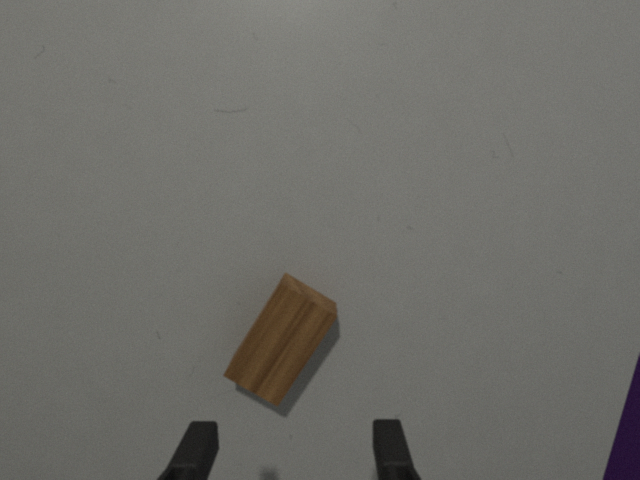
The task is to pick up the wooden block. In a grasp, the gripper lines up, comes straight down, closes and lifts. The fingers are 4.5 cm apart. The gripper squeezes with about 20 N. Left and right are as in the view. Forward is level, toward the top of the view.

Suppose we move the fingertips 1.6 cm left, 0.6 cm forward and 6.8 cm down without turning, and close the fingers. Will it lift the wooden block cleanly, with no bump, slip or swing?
No.

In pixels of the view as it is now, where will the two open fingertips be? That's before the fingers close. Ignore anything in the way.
[224, 324] and [320, 323]

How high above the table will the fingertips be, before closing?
1.1 cm

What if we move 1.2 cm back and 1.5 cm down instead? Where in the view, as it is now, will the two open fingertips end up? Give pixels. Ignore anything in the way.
[232, 437] and [365, 435]
